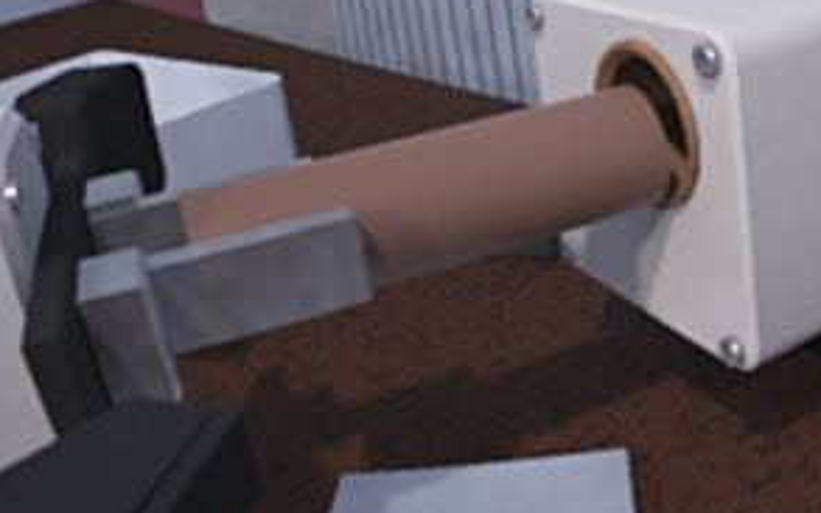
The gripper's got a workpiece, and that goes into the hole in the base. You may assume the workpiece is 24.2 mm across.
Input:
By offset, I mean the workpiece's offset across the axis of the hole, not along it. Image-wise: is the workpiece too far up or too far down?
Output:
Too far down

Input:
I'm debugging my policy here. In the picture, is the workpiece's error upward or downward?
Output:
Downward

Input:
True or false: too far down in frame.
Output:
True

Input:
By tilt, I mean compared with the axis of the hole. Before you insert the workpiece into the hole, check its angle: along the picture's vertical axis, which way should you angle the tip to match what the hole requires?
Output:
Up

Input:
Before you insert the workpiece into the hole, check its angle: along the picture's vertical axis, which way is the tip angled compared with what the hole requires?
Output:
Down

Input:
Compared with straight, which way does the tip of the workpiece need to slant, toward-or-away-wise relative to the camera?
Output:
Away from the camera
